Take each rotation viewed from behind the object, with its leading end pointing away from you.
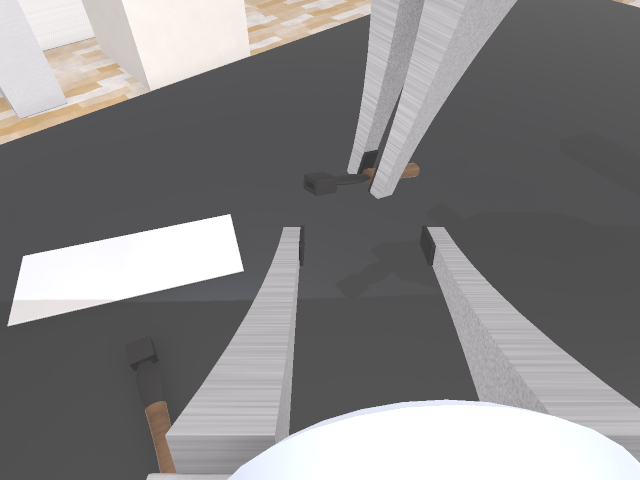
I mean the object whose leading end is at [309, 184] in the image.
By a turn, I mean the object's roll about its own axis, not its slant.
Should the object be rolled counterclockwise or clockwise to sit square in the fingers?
Counterclockwise

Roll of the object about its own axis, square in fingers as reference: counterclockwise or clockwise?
Clockwise
